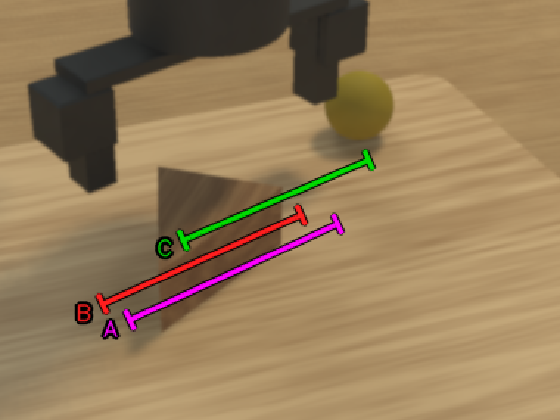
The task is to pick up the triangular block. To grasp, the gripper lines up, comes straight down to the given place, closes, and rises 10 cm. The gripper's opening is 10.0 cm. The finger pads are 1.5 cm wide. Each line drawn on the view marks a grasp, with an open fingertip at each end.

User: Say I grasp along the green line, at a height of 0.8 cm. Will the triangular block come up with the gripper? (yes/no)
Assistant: no
